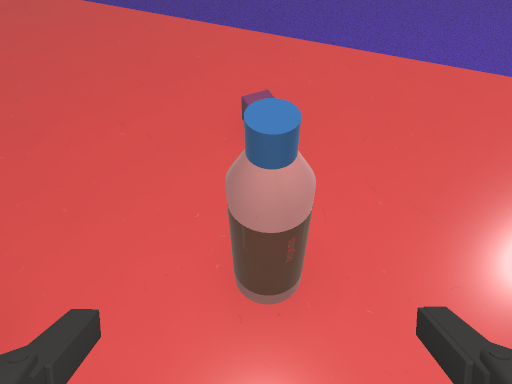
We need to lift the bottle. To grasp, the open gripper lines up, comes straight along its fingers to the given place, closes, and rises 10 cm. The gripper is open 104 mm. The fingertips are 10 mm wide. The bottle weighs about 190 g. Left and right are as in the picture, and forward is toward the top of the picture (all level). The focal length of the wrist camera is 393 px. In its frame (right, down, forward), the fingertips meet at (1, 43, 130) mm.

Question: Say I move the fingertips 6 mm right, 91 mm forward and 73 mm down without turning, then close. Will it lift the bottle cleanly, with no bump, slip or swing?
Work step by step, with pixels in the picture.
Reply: Open fingertips: (184, 226) and (351, 224)
Their height above the table: 77 mm
Way in: clear.
The fingers overlap it by 25 mm from their tips.
Width at the pads: 49 mm
Once gripped, the pads press on it about 15° from head-on.
Weight: about 190 g
Center of mass: (269, 224)
The pads can hold that.
Answer: Yes

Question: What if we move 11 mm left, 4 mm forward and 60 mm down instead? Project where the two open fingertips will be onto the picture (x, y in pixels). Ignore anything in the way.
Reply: (119, 367) and (349, 366)

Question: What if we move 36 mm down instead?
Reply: (128, 358) and (388, 356)

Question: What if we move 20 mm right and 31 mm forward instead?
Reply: (175, 242) and (448, 240)

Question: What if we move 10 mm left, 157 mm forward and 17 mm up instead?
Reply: (145, 36) and (332, 35)
